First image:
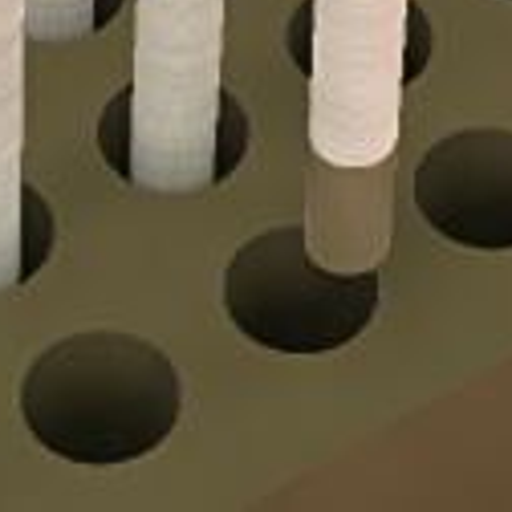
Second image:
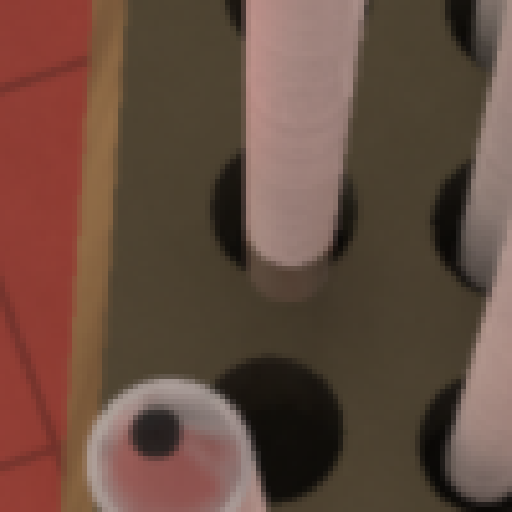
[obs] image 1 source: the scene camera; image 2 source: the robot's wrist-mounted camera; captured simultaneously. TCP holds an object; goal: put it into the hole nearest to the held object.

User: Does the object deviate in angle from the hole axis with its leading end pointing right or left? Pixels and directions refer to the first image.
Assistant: Right

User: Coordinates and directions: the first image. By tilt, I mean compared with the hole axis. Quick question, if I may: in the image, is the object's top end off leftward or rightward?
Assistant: It is off 2° leftward.

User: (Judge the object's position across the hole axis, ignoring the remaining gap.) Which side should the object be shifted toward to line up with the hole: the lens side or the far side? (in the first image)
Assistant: the lens side

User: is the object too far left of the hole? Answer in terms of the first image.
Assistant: no

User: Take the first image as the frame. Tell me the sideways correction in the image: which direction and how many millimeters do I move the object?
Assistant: Left, 3.5 mm
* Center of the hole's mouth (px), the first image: (300, 289)
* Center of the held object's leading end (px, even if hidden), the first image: (346, 247)
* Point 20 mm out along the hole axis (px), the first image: (313, 139)
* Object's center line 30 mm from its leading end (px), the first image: (360, 10)
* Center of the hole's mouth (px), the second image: (284, 209)
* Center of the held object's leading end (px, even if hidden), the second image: (288, 264)
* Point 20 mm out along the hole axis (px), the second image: (278, 148)
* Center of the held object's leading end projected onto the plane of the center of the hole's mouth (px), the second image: (288, 267)
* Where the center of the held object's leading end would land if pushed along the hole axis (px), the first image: (346, 256)
